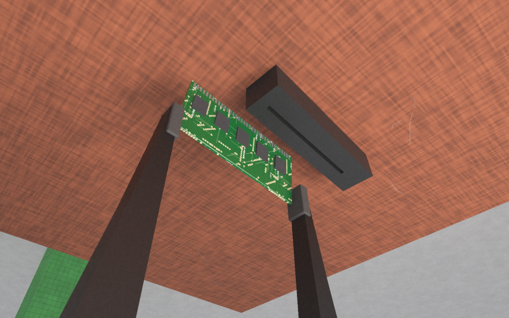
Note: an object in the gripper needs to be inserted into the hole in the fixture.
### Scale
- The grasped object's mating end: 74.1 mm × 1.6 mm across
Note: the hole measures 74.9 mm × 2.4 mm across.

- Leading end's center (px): (245, 122)
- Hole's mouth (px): (308, 143)
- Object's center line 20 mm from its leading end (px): (241, 145)
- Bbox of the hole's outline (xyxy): [267, 106, 343, 173]
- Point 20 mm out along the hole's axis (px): (312, 167)
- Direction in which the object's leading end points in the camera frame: [0.08, -0.69, 0.72]
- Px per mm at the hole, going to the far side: 1.2
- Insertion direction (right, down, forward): [0.00, -0.72, 0.70]
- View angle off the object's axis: 38 degrees
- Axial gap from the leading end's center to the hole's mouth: 3 mm
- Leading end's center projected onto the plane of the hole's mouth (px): (245, 118)
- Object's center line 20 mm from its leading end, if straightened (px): (244, 146)

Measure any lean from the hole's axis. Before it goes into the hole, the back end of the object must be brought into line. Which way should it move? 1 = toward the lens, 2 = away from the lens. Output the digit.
2

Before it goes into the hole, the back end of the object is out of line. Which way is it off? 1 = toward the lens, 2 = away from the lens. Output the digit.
1

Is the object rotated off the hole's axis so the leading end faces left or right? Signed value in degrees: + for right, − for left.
4

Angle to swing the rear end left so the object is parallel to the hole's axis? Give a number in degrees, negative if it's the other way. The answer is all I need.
-4

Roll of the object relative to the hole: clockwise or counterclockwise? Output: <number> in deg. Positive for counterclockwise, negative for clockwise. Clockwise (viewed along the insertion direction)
4

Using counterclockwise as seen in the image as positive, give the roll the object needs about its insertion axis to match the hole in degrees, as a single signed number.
-4

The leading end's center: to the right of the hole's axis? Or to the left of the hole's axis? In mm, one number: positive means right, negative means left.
-36

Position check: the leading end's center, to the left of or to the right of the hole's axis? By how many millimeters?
36 mm left

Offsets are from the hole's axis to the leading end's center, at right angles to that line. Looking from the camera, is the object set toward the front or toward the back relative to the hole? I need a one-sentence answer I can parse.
It is set toward the front.

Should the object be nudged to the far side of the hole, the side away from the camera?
Yes
